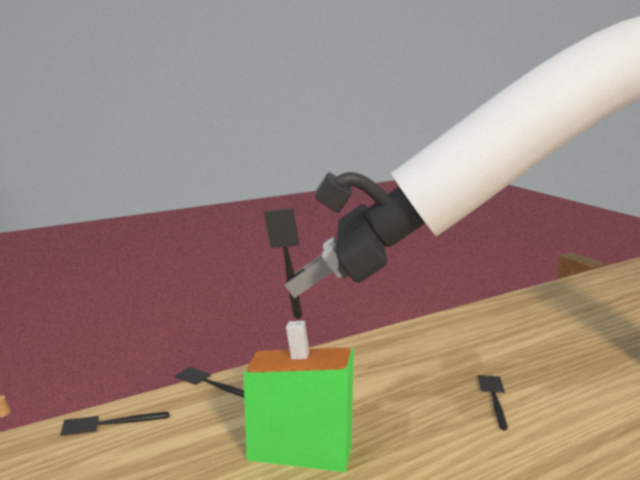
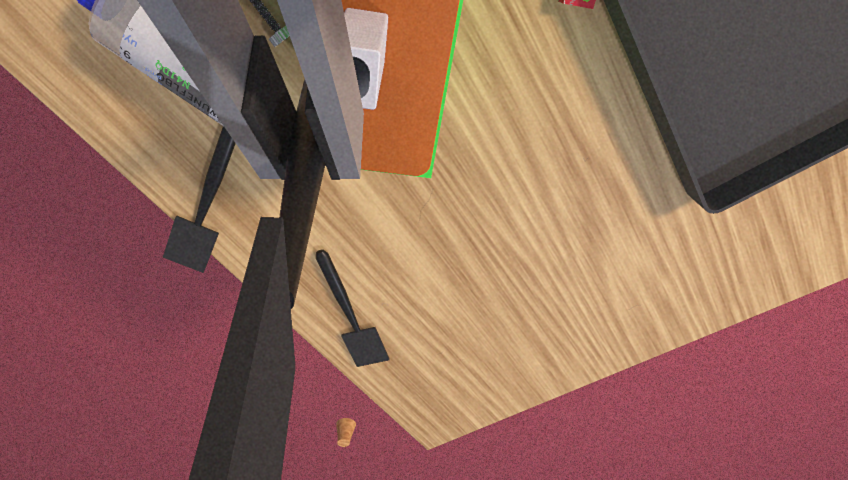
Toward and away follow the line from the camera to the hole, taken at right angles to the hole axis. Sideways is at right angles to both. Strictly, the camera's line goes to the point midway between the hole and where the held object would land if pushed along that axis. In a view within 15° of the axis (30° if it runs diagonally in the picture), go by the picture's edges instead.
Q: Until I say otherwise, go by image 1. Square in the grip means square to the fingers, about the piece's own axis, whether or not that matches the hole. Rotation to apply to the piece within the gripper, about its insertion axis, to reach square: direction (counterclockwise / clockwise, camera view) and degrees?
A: counterclockwise, 8°
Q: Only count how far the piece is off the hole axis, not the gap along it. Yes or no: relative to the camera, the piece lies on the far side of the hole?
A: Yes
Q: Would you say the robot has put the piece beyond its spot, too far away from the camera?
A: Yes
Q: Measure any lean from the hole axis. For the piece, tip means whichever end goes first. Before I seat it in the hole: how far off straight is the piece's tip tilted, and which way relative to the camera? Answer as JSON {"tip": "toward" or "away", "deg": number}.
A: {"tip": "away", "deg": 5}
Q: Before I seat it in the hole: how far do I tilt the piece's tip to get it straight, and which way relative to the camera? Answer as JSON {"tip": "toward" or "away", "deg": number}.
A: {"tip": "toward", "deg": 5}
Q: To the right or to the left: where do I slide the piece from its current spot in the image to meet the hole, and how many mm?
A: To the left, 4.3 mm
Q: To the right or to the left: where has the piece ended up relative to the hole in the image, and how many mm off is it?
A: To the right, 4.3 mm
